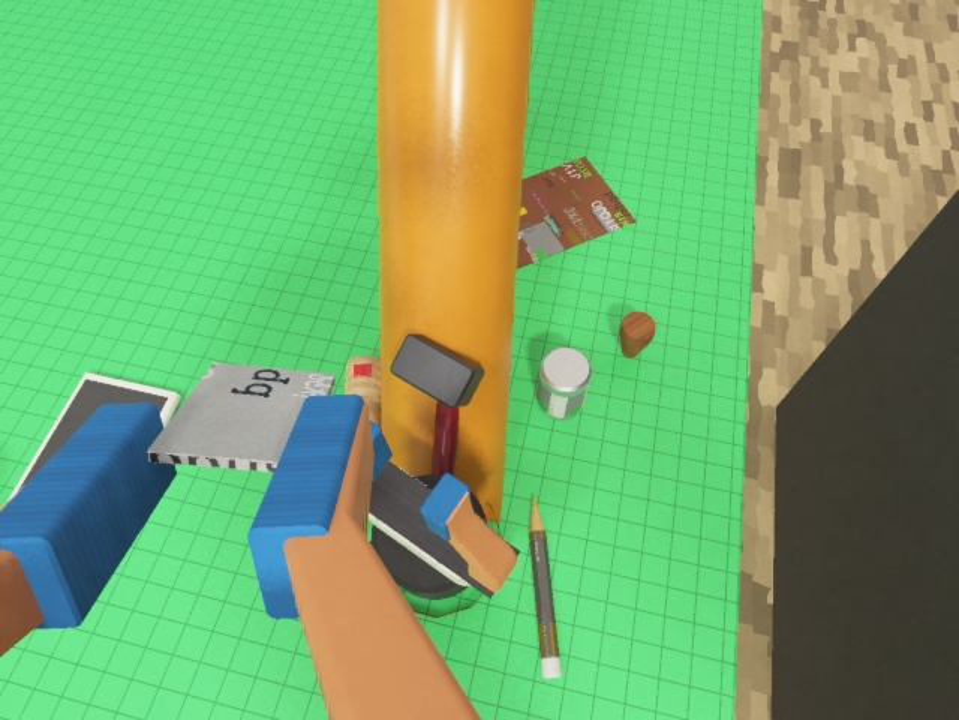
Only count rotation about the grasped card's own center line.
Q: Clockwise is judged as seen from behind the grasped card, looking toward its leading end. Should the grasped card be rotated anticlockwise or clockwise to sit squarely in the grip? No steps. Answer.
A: Anticlockwise
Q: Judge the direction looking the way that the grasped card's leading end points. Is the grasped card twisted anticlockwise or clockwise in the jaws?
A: Clockwise
